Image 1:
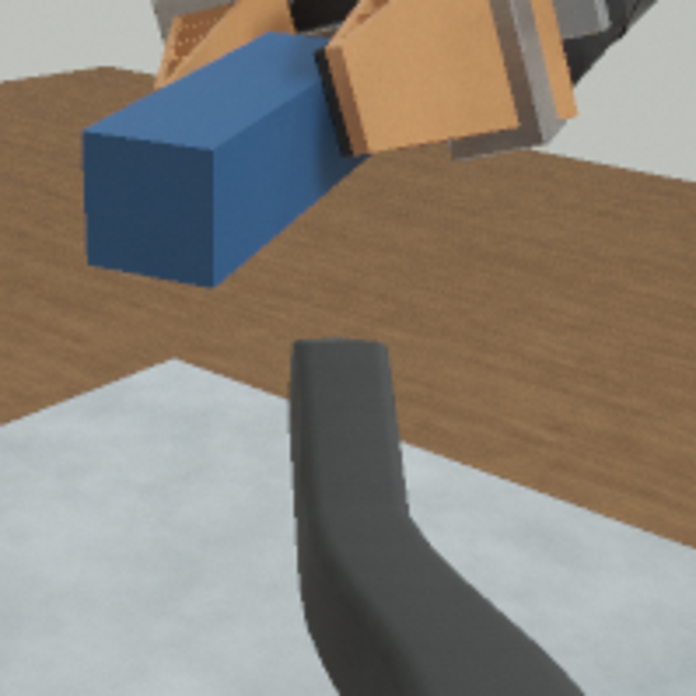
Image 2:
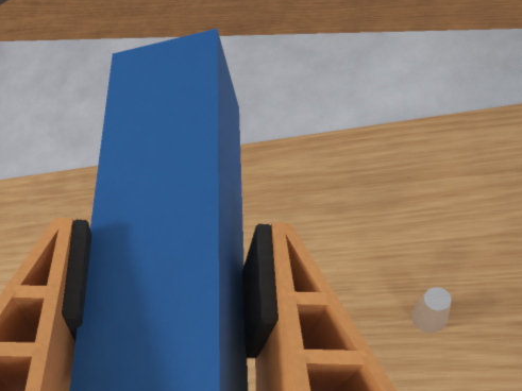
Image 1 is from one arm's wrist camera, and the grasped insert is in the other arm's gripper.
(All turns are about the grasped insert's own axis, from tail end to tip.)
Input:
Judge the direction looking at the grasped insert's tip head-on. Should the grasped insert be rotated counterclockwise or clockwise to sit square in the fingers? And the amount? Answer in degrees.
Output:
counterclockwise, 18 degrees
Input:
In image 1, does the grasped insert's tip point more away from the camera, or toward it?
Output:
toward
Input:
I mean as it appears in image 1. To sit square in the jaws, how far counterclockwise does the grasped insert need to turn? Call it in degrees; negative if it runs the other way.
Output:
18
